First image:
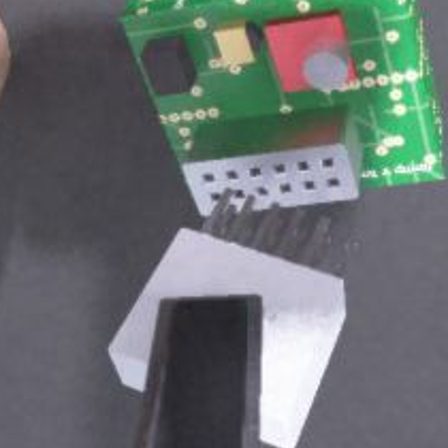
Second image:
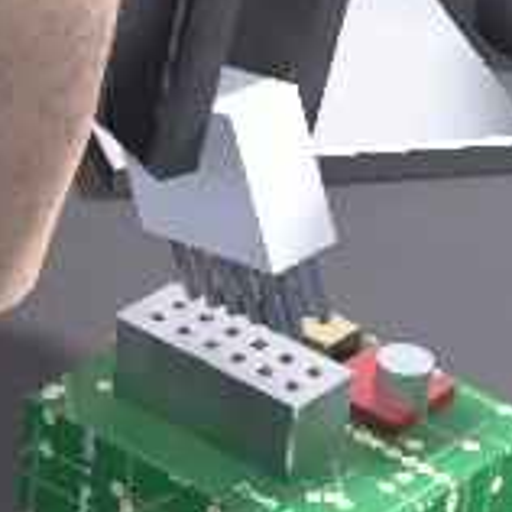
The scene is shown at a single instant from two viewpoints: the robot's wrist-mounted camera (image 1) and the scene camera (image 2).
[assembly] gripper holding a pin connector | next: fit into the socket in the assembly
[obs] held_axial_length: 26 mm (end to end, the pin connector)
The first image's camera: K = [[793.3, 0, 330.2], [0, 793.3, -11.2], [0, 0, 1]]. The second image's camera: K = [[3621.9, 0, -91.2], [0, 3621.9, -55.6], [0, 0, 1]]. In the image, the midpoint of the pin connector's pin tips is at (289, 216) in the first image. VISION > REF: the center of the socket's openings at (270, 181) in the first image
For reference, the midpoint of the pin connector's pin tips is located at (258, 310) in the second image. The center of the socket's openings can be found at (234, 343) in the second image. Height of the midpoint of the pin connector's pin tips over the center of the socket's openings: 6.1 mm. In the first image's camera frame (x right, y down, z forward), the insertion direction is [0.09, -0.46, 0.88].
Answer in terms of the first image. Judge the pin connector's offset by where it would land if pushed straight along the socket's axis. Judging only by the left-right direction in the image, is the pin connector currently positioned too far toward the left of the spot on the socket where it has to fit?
No
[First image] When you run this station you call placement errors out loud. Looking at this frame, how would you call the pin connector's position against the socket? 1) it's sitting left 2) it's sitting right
2
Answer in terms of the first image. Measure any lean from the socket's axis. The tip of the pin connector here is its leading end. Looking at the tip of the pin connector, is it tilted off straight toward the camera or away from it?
Toward
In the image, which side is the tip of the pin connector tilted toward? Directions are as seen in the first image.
Right
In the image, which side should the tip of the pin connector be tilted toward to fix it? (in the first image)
Left
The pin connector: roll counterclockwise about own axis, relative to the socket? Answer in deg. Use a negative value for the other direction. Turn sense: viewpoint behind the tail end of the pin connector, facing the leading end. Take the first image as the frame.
-13.3
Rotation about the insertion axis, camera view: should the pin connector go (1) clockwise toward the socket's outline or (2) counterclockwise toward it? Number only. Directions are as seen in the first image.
2
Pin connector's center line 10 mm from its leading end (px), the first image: (258, 280)
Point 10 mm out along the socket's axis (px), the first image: (257, 233)
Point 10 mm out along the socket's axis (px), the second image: (242, 259)
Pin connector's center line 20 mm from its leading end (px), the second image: (210, 132)
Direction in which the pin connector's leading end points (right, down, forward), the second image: [0.27, 0.91, 0.31]
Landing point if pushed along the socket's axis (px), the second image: (253, 361)
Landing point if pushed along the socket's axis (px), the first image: (295, 185)
